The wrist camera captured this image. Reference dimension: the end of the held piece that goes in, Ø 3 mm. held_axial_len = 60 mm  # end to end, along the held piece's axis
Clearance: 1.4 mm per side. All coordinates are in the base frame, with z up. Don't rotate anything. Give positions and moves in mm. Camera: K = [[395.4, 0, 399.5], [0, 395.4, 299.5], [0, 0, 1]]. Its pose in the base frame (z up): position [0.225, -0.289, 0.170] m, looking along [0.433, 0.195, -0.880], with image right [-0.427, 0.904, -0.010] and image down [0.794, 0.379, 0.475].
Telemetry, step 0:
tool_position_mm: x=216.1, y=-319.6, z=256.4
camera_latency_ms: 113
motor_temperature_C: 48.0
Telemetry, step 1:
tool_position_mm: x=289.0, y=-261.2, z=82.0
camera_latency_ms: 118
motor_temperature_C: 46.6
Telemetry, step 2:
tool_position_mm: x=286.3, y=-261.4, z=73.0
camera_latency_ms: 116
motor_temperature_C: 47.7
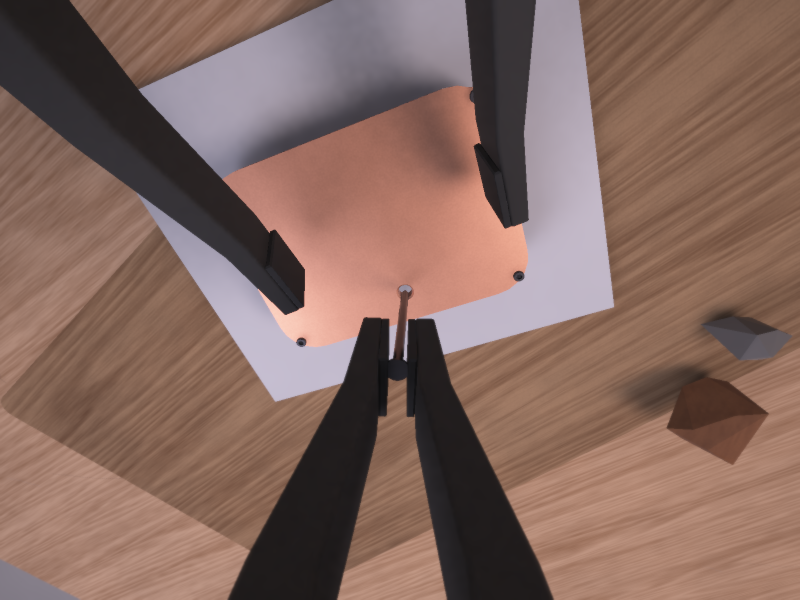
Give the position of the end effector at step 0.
x=216.1, y=-319.6, z=256.4

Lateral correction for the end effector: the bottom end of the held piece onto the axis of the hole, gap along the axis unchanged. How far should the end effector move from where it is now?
x=1.6, y=0.7, z=0.0

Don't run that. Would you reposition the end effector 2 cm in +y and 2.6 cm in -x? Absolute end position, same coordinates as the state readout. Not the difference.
x=260.3, y=-241.4, z=73.0
